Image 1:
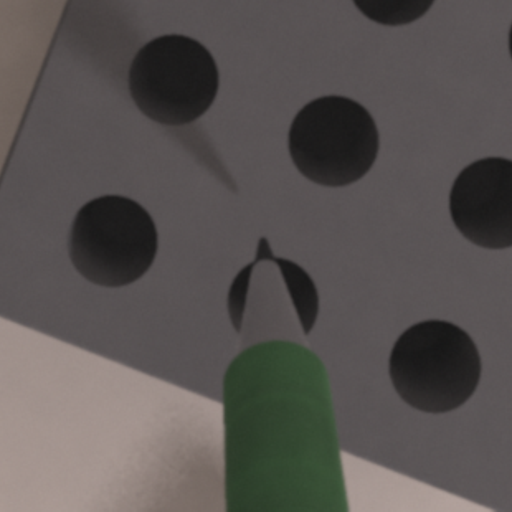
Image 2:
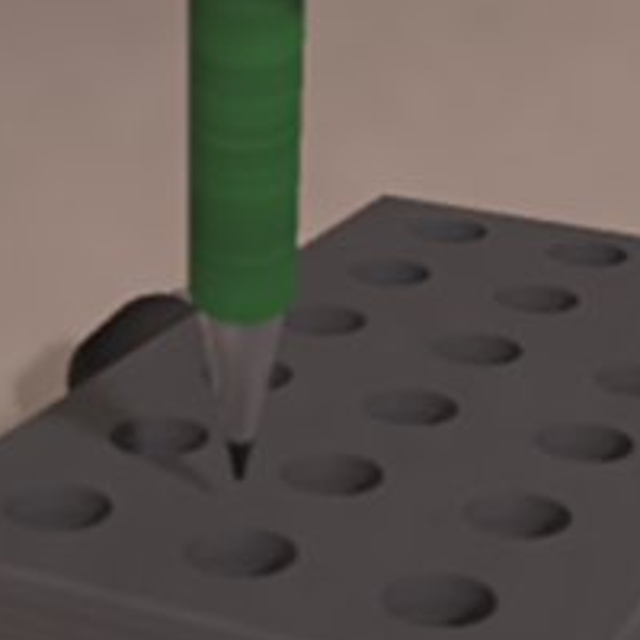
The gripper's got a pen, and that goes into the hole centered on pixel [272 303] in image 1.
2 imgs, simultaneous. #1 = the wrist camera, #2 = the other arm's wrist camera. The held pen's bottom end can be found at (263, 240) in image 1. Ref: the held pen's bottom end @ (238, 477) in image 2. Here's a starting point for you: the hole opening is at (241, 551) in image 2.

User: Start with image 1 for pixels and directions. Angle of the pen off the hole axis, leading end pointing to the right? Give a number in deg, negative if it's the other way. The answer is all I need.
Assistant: -1
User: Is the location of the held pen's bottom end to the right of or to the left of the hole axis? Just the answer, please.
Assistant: left
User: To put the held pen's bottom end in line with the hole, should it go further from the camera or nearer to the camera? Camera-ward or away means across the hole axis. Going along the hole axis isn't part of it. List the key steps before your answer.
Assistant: Image 1: leading end at (263, 240), hole at (272, 303)
Image 2: leading end at (238, 477), hole at (241, 551)
Let g be the gap along the axis, d the offset away from image 1's camera, and s the offset to the right in image 1
s ≈ -0.6 mm
In image 1 it looks -6.9 mm out along the axis: 0.29 g + 0.96 d + 0.01 s = -6.9
In image 2 it looks 7.1 mm out along the axis: 0.9 g - 0.44 d - 0.01 s = 7.1
Solving: g = 3.8 mm, d = -8.3 mm
Final answer: further
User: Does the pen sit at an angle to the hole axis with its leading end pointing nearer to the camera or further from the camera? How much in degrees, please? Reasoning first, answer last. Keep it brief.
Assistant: Leading end at (263, 240)
30 mm back along its center line: (280, 435)
If it were straight, that would be at (268, 327)
The difference has a component of 116.5 px further from the camera
At about 11.58 px/mm, that's 116.5 / 11.58 = 10.1 mm
Its back end leans asin(10.1 / 30) = 20° that way, so its leading end points nearer to the camera
Final answer: nearer, 20°
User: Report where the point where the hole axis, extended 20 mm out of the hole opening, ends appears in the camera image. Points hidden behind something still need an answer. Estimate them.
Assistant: (278, 365)
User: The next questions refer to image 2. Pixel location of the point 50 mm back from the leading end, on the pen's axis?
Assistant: (246, 51)
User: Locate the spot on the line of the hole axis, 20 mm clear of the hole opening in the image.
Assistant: (244, 353)
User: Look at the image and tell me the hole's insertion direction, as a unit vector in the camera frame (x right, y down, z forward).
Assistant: [-0.03, 0.97, 0.22]
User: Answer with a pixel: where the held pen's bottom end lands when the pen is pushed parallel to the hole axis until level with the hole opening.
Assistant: (238, 513)
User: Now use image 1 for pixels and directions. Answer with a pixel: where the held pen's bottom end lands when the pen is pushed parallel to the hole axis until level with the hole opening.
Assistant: (262, 232)
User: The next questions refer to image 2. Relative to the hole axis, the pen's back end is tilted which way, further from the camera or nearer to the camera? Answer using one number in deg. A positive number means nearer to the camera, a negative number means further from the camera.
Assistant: 20
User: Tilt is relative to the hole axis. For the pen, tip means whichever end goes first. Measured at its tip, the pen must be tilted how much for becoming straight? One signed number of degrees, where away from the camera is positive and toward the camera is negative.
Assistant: -20°
